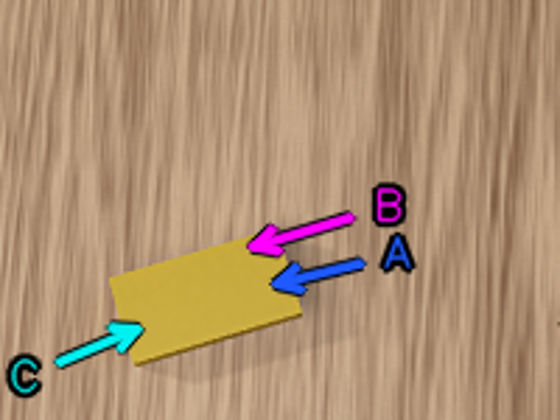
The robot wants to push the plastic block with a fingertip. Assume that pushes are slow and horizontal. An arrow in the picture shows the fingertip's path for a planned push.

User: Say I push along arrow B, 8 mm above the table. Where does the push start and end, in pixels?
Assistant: From (349, 218) to (254, 246)

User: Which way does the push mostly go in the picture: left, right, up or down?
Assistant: left

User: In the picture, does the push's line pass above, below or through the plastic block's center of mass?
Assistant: Above it

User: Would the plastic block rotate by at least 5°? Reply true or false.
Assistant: true
